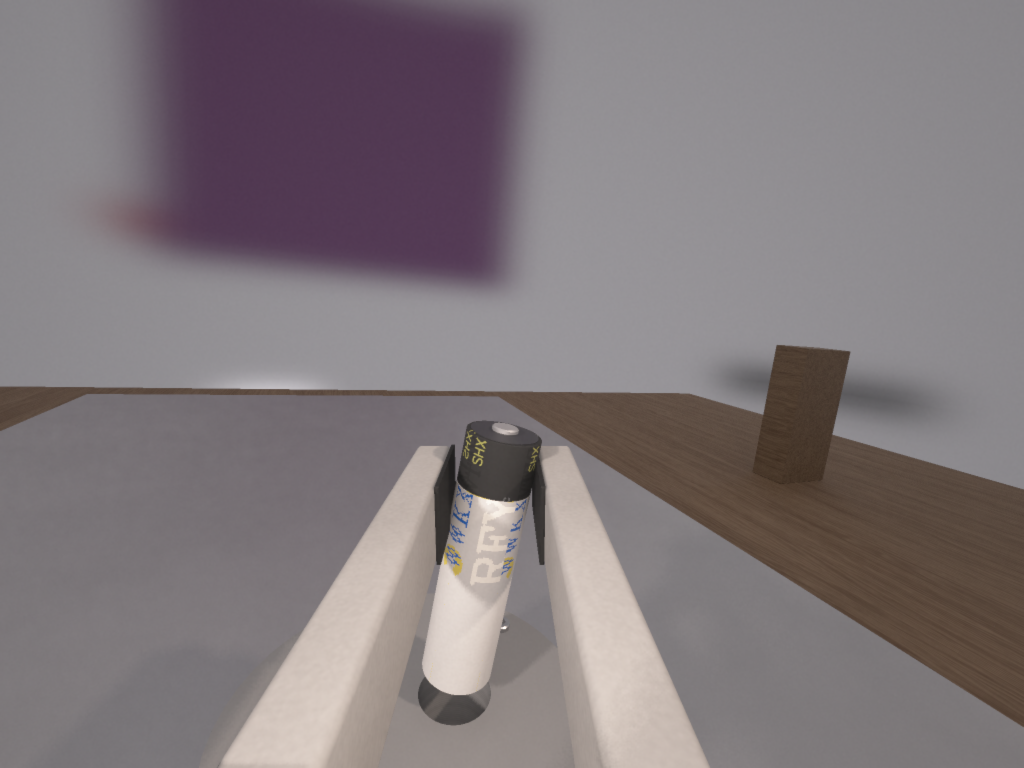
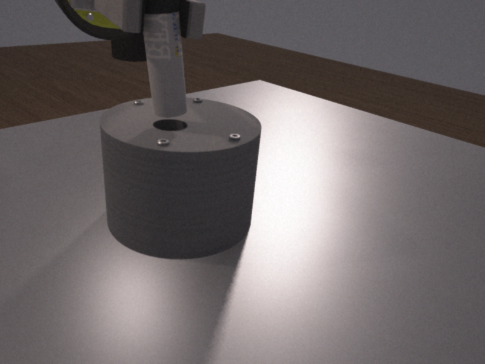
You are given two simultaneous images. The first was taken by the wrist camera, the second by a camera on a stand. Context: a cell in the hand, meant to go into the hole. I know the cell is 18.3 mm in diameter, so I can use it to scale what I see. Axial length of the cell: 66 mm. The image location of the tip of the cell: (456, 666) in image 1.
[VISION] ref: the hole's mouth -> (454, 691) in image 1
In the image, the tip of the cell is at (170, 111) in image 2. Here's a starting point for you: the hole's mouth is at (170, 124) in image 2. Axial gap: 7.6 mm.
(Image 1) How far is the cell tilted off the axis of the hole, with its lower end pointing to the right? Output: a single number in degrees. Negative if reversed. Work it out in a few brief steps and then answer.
Lower end at (456, 666)
50 mm back along its center line: (492, 490)
If it were straight, that would be at (470, 486)
The difference has a component of 22.6 px to the right
At about 4.11 px/mm, that's 22.6 / 4.11 = 5.5 mm
Its tail end leans asin(5.5 / 50) = 6° that way, so its lower end points to the left
Answer: -6
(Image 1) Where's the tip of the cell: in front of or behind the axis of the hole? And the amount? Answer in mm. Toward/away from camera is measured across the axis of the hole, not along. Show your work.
Image 1: lower end at (456, 666), hole at (454, 691)
Image 2: lower end at (170, 111), hole at (170, 124)
Let g be the gap along the axis, d the offset away from image 1's camera, and s the offset to the right in image 1
s ≈ 0.0 mm
In image 1 it looks 5.6 mm out along the axis: 0.71 g + 0.7 d = 5.6
In image 2 it looks 7.1 mm out along the axis: 0.94 g - 0.32 d - 0.12 s = 7.1
Solving: g = 7.6 mm, d = 0.3 mm
Answer: behind, 0.3 mm
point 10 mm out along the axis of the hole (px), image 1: (457, 658)
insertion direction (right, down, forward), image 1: [-0.09, 0.98, 0.17]
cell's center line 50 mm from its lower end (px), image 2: (160, 14)
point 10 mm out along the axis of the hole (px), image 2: (170, 107)
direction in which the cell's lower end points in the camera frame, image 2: [0.02, 0.87, 0.50]
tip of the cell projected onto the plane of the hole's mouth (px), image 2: (170, 125)
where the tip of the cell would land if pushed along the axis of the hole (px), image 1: (454, 690)
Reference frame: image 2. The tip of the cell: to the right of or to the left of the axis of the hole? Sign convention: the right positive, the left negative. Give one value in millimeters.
0.1
